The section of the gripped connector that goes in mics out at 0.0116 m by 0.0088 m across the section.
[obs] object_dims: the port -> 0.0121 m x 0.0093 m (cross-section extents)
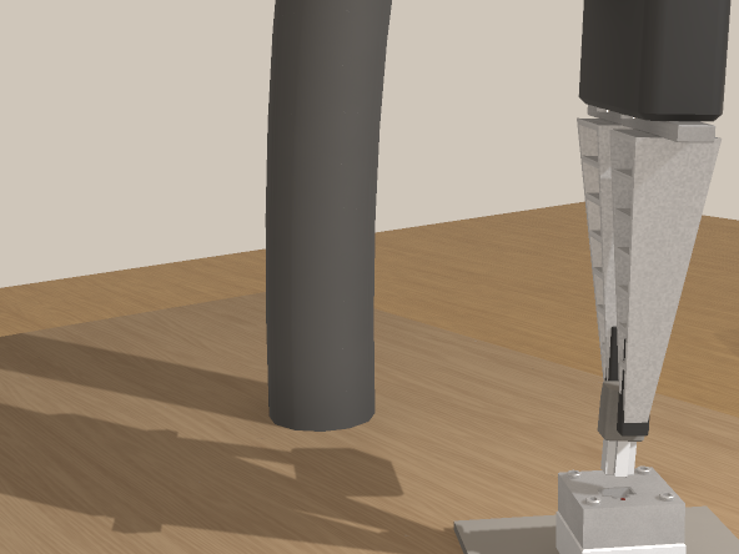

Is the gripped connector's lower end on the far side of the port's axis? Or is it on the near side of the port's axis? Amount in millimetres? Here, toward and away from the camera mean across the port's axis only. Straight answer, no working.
3.3 mm to the near side

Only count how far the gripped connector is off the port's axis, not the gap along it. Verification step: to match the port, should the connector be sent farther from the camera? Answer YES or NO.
YES

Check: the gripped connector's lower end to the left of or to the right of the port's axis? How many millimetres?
0.0 mm

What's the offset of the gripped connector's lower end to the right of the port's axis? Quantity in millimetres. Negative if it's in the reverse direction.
0.0

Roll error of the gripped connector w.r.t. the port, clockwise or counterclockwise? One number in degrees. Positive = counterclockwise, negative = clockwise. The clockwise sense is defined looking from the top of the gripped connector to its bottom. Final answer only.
-0.6
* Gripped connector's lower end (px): (617,472)
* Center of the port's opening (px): (616,491)
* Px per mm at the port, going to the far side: 0.9
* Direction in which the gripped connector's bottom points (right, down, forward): [-0.05, 0.98, 0.18]
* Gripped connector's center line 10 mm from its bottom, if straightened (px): (617,448)
